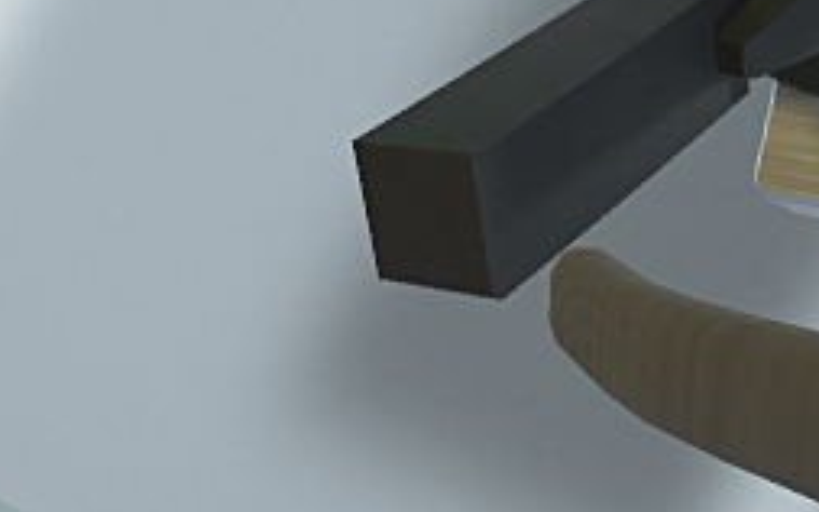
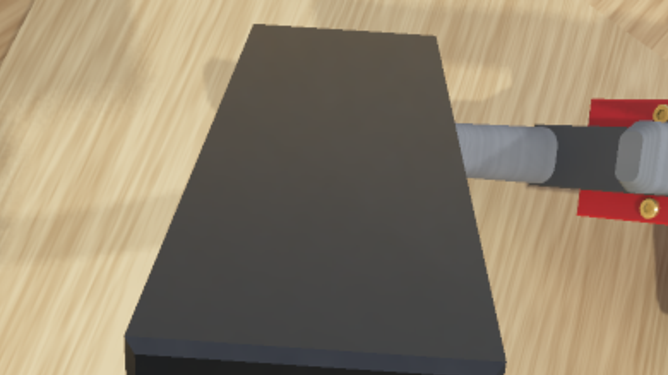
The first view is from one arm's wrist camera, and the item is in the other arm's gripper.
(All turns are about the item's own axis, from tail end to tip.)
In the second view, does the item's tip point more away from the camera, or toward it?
away
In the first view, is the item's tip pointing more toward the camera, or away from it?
toward
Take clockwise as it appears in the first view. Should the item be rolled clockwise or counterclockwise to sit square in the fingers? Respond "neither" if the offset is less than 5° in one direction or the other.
neither
